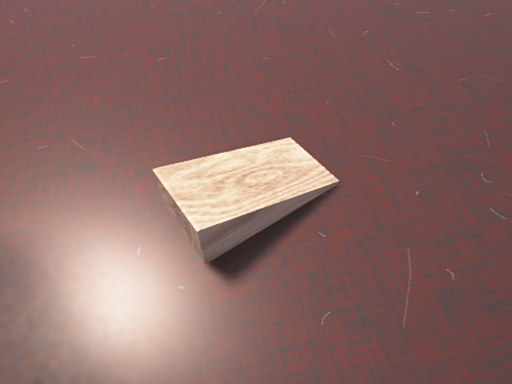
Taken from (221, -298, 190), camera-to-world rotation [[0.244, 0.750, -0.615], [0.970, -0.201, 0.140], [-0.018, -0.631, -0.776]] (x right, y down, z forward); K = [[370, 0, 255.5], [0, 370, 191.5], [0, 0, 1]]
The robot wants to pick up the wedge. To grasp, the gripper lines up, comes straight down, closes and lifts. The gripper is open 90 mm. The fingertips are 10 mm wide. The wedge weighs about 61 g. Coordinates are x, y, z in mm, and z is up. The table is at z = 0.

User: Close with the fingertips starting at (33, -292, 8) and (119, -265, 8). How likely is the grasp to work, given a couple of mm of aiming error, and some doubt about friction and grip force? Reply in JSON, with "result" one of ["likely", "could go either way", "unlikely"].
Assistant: {"result": "likely"}
